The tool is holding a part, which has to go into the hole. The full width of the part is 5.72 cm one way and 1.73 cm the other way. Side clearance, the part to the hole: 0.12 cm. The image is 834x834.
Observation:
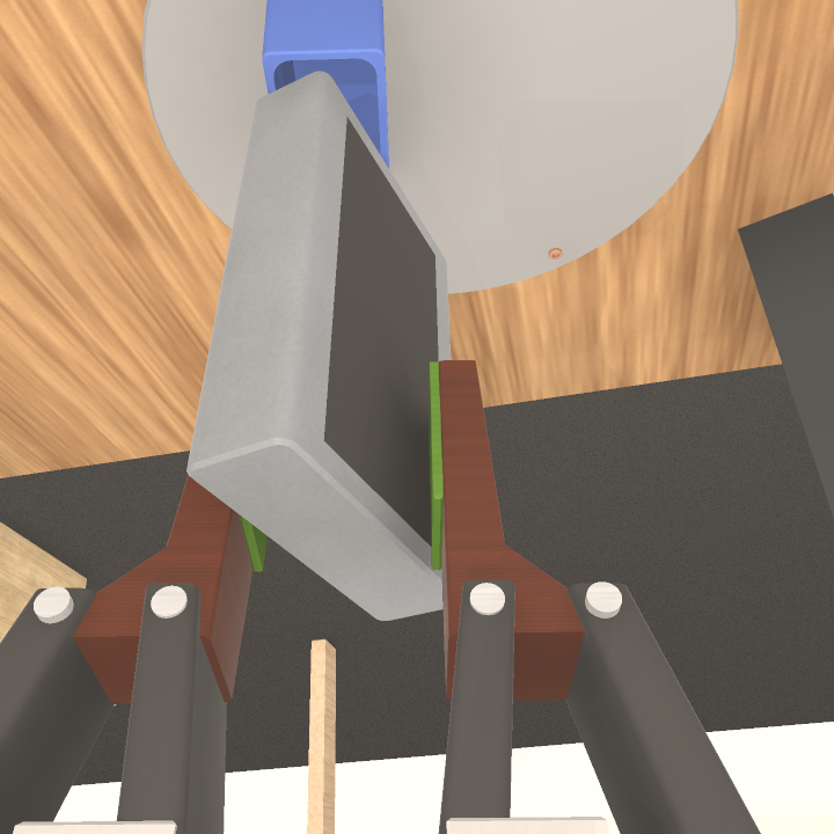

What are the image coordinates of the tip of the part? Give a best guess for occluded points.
(359, 191)

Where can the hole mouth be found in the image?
(336, 180)

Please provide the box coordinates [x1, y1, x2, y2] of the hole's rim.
[270, 57, 386, 273]

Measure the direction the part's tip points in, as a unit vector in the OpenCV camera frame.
[-0.01, -0.80, 0.60]

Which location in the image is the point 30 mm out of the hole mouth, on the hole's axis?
(335, 286)

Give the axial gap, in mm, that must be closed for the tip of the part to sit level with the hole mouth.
2.9 mm

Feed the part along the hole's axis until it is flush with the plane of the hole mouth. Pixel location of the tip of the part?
(359, 182)

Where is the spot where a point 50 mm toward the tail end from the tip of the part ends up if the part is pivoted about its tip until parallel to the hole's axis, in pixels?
(361, 381)

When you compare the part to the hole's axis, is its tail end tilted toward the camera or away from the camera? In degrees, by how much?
toward, 5 deg

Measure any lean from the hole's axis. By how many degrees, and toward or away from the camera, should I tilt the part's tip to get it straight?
5 degrees, toward the camera.

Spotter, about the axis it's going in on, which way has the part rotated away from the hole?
Counterclockwise

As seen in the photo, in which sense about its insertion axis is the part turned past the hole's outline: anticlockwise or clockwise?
anticlockwise

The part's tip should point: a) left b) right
a

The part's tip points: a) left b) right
b

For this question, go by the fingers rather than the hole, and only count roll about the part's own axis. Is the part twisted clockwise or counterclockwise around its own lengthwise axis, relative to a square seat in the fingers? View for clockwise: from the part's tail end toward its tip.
counterclockwise

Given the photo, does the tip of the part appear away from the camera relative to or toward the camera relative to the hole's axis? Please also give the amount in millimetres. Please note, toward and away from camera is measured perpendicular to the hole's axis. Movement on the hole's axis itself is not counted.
away, 0.3 mm
